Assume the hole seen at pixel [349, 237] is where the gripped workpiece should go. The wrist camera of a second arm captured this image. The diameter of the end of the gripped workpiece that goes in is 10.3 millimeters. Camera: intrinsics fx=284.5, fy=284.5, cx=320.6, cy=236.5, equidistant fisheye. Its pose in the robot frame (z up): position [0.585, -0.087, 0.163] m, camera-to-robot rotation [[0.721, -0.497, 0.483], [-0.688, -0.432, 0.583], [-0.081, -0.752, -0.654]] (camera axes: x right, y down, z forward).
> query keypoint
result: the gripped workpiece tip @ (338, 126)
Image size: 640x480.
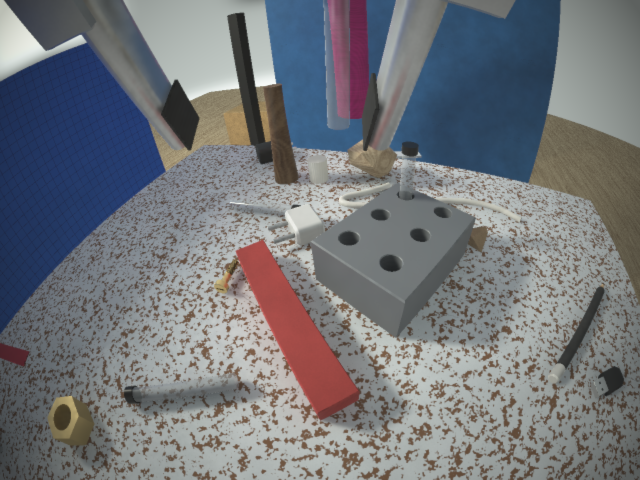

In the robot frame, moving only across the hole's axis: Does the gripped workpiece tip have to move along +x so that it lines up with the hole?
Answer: yes
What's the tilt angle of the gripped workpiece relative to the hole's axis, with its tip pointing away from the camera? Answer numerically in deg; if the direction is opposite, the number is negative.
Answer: 0
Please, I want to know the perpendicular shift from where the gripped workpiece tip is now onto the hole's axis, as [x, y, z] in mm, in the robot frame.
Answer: [11.7, 6.6, 0.0]
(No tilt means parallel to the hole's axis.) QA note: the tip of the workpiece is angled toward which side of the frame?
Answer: Left
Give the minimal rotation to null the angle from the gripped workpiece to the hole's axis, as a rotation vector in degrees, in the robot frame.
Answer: [-2, -2, 0]
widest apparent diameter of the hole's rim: 21 px
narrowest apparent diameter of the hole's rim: 14 px
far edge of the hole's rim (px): (348, 231)
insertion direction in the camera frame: [0.08, 0.75, 0.65]
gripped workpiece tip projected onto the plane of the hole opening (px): (344, 251)
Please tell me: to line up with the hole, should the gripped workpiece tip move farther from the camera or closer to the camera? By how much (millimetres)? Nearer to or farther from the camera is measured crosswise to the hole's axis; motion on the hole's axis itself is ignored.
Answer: farther, 13.0 mm
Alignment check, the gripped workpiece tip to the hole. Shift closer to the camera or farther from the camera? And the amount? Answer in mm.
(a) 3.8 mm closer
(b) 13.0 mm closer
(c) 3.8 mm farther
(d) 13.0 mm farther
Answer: d
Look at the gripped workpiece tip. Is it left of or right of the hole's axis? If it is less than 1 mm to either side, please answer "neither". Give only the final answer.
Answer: left
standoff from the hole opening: 80.0 mm
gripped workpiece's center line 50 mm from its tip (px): (336, 18)
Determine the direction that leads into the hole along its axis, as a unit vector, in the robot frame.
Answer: [0.00, 0.00, -1.00]
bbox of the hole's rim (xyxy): [338, 231, 359, 244]
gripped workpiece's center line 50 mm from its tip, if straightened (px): (331, 18)
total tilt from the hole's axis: 3°
